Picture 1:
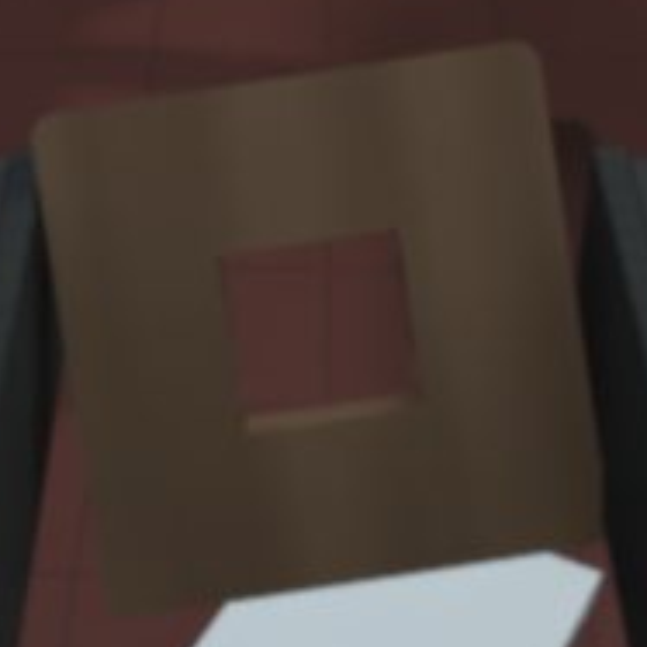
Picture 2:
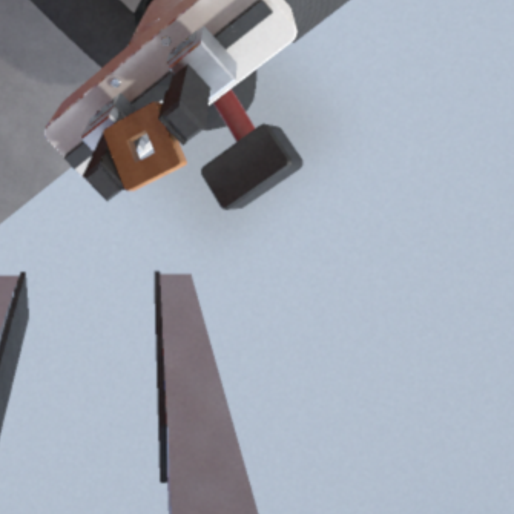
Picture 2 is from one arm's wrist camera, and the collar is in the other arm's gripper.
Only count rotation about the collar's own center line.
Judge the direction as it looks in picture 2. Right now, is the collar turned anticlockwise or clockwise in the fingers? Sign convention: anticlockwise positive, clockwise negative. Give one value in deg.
-9

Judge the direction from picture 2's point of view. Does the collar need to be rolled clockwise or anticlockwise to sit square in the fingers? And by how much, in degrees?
anticlockwise, 9°

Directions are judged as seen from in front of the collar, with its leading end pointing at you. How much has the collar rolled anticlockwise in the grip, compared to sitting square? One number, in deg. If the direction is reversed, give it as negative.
-9
